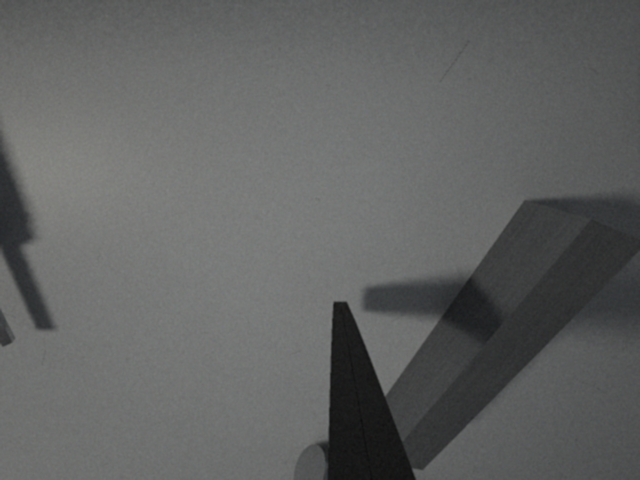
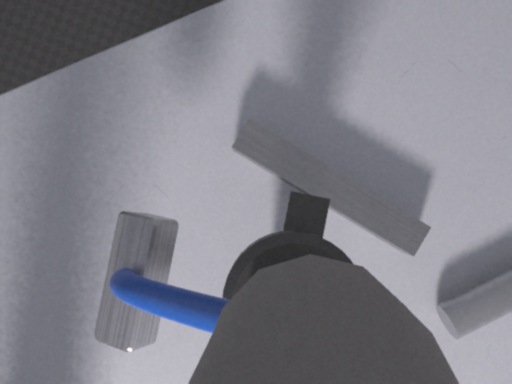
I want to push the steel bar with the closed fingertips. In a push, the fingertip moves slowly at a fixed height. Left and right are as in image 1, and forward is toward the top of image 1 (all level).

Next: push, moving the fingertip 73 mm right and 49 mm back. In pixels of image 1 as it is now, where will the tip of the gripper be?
(467, 382)

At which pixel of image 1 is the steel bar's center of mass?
(466, 355)

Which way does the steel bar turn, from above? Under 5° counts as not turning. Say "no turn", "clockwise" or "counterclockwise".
counterclockwise

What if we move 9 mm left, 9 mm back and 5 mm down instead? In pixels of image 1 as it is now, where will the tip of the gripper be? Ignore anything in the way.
(320, 319)

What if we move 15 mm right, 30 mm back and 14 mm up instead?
(372, 382)

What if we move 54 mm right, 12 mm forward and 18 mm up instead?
(484, 319)
